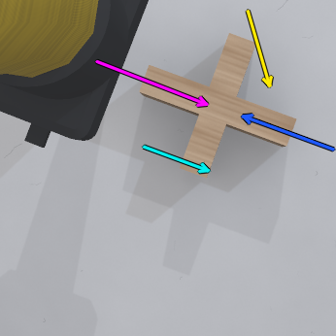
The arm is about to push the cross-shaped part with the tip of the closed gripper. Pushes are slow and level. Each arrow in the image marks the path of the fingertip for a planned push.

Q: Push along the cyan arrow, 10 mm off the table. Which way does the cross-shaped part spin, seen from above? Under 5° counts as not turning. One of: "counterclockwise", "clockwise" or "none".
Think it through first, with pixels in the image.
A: The push goes from [144, 146] to [208, 170].
In the image, it goes mostly right.
The center of mass is at [217, 107].
The push's line passes below the center of mass.
Pushing right, below the center of mass, turns it counterclockwise.
Answer: counterclockwise
